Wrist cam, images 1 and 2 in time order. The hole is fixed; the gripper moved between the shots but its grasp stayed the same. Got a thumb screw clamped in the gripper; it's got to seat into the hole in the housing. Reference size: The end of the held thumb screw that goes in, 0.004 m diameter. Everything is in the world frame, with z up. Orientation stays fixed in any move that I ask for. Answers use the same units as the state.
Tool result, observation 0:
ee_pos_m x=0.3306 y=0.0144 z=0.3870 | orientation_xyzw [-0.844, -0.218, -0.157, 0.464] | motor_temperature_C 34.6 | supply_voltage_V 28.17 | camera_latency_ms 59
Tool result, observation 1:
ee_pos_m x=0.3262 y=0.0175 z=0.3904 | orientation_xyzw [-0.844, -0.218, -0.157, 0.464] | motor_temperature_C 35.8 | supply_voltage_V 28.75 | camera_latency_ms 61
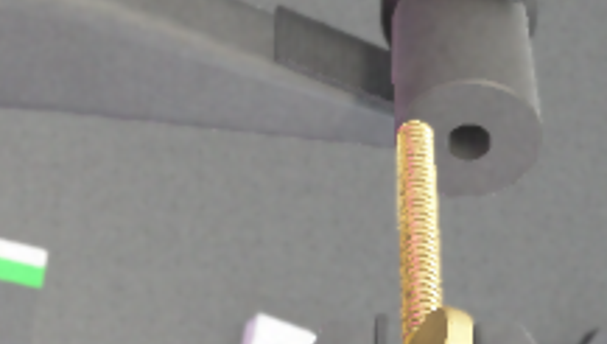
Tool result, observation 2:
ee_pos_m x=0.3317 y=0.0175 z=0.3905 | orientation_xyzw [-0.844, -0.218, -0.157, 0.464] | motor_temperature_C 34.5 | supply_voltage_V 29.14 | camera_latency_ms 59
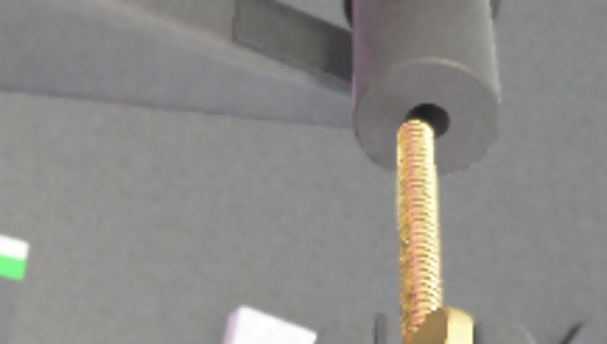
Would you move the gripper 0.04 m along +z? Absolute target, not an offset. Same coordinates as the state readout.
x=0.3317 y=0.0175 z=0.4305
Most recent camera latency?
59 ms
